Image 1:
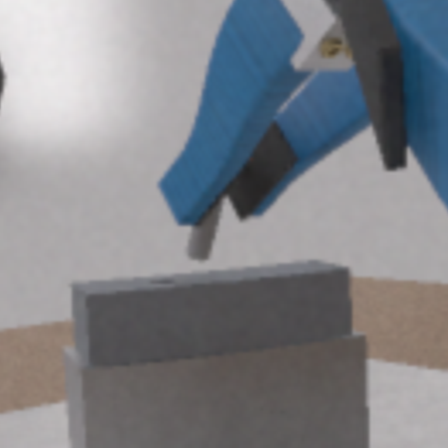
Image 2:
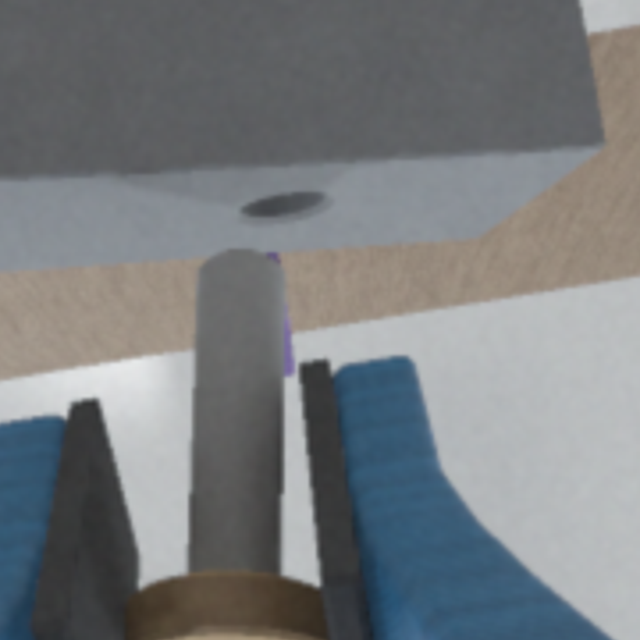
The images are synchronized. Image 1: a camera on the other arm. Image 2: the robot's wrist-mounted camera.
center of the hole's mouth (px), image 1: [163, 281]
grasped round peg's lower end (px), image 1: [196, 258]
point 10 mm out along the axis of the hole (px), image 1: [161, 248]
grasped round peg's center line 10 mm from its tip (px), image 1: [205, 226]
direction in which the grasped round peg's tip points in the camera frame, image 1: [-0.23, 0.97, 0.05]
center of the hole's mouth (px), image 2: [283, 209]
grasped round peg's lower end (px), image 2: [241, 265]
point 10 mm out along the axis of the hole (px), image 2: [300, 319]
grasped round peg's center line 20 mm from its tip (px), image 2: [236, 495]
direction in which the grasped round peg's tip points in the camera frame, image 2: [0.03, -0.93, 0.36]
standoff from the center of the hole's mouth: 7.4 mm
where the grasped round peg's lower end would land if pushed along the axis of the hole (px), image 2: [227, 176]
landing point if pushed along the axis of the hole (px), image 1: [198, 283]

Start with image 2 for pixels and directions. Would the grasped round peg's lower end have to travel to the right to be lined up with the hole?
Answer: yes

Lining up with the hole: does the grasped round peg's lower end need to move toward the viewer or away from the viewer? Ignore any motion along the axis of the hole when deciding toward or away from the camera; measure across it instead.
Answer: away

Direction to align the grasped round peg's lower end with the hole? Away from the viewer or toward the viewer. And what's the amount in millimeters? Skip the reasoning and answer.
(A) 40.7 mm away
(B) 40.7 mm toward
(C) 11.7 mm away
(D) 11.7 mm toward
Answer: C

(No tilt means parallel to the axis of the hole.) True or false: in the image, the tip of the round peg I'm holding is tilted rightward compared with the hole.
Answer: True

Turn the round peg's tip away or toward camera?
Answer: toward

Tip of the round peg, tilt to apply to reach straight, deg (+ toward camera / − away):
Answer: 17°

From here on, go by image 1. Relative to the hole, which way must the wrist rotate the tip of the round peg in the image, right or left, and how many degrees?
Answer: Right, 17 degrees

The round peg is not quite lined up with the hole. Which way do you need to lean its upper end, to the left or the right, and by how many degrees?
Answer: To the left, 17°

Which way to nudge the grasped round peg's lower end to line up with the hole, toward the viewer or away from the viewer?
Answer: away

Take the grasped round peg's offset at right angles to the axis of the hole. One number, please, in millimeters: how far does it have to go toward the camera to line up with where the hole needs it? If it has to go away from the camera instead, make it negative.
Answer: -7.1 mm
